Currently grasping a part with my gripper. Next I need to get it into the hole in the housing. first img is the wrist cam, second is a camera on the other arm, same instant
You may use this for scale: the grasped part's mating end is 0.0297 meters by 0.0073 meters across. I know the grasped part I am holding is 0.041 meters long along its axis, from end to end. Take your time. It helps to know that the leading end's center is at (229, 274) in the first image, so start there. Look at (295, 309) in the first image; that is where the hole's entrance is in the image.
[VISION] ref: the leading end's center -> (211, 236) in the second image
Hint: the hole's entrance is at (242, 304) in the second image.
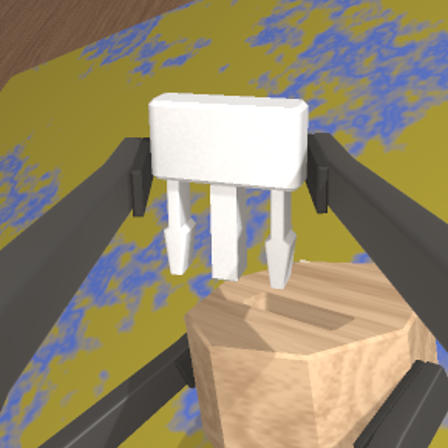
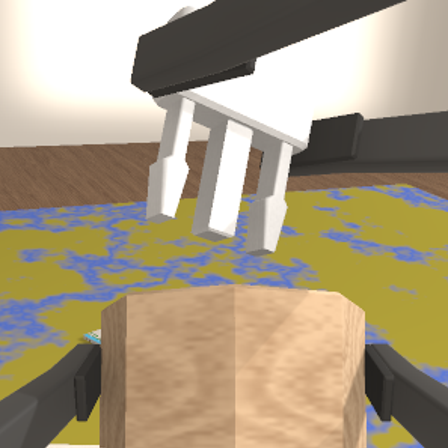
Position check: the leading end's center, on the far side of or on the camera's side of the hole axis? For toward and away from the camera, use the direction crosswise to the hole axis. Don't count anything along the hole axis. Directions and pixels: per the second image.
camera's side
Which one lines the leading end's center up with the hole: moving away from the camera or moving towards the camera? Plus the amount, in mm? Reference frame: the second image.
13 mm away
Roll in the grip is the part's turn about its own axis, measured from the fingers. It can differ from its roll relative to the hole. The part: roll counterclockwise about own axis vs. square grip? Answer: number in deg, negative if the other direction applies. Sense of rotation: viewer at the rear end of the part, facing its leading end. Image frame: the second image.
-19.1
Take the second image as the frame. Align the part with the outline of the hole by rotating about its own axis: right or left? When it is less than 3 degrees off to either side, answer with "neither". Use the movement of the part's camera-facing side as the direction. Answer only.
left
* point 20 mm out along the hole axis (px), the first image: (284, 228)
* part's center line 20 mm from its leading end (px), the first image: (228, 192)
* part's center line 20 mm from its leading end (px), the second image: (229, 142)
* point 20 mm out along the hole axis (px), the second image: (242, 215)
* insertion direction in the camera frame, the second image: [0.00, 1.00, -0.07]
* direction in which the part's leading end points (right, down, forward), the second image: [-0.17, 0.98, -0.09]
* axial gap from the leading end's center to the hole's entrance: 12 mm
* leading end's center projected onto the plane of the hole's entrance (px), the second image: (211, 294)
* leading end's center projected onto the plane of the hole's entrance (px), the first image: (237, 322)
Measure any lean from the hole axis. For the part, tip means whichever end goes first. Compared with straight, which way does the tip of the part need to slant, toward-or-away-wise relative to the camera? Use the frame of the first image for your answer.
Toward the camera
